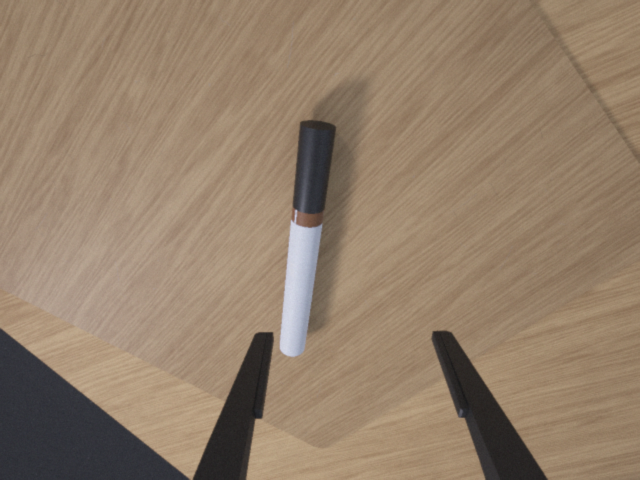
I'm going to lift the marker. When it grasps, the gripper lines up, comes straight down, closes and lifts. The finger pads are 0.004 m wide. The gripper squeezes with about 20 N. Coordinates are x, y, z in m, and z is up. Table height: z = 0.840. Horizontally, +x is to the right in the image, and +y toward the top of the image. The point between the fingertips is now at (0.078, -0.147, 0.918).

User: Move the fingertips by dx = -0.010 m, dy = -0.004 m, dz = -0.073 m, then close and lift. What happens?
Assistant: It's held firmly, and lifts cleanly.
